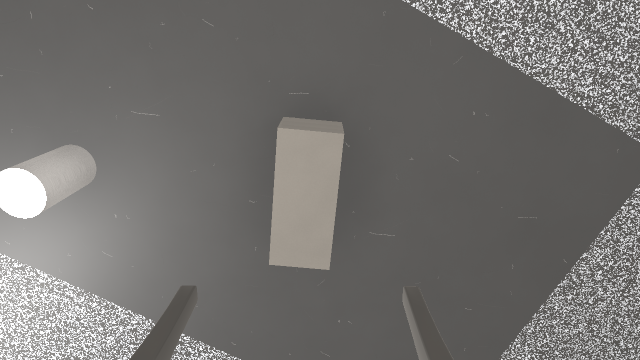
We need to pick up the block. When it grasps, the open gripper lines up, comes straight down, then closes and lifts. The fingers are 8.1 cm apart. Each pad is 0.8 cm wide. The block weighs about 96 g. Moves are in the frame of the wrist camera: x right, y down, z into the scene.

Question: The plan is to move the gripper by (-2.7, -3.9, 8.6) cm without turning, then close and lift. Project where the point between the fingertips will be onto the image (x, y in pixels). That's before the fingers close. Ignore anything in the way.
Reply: (261, 189)

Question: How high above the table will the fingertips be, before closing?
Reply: 2.4 cm

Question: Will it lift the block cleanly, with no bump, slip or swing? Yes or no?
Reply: No

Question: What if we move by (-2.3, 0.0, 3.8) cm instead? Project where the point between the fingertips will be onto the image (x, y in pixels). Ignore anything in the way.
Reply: (254, 272)

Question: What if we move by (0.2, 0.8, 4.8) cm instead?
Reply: (308, 285)

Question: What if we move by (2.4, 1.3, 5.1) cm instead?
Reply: (350, 293)

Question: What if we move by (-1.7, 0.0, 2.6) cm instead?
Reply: (265, 278)

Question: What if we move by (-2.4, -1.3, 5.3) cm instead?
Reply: (257, 240)

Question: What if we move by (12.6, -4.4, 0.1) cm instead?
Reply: (616, 181)

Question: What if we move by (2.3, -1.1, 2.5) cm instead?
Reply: (353, 254)
